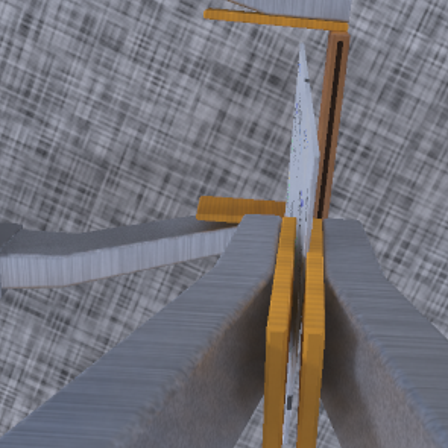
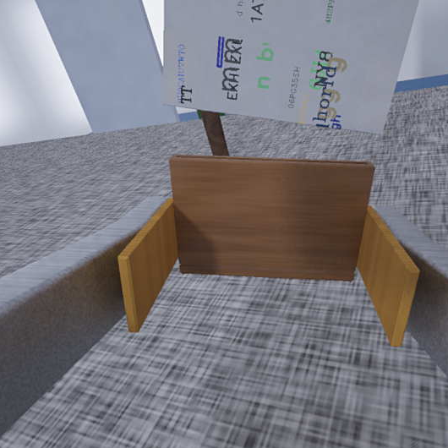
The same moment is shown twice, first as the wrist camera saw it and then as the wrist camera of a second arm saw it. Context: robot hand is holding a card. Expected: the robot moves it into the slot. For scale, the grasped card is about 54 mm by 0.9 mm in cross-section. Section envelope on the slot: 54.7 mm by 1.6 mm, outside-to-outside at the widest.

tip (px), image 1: (292, 147)
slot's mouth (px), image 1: (328, 141)
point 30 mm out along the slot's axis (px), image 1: (330, 166)
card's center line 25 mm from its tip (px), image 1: (293, 180)
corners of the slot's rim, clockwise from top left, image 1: (337, 43), (343, 44), (321, 228), (315, 227)
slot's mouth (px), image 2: (271, 159)
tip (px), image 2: (272, 119)
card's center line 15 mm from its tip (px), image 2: (282, 51)
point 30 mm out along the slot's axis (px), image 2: (276, 40)
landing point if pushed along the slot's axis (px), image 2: (270, 171)
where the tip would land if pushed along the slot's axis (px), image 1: (294, 137)
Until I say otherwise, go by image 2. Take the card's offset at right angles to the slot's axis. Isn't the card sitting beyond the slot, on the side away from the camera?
No
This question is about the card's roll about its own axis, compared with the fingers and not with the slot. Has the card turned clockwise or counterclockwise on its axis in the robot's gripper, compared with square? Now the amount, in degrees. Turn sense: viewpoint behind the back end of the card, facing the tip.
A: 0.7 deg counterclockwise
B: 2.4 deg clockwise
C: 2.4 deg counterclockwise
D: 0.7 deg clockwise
B
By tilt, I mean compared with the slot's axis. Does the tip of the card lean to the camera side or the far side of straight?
It leans to the camera side, by 3.0°.
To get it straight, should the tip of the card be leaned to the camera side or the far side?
Lean it 3.0° to the far side.
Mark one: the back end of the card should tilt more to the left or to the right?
left
